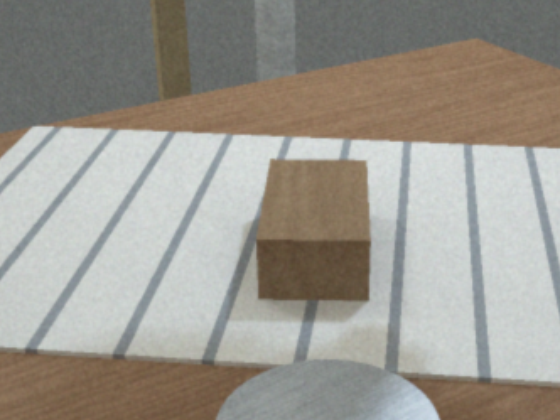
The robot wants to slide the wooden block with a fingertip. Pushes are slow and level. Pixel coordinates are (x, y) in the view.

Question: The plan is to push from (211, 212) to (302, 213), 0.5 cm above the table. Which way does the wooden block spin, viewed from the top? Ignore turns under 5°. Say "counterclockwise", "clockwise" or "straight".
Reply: clockwise
